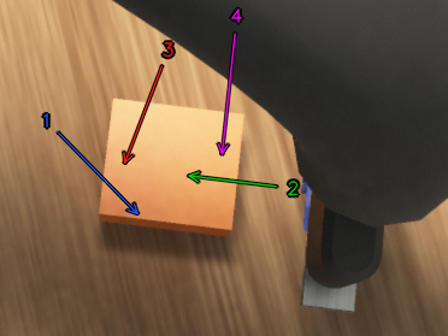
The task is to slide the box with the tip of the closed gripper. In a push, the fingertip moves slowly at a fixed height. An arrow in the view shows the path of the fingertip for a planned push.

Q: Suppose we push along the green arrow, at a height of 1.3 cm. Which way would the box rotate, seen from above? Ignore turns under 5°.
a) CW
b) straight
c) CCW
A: b
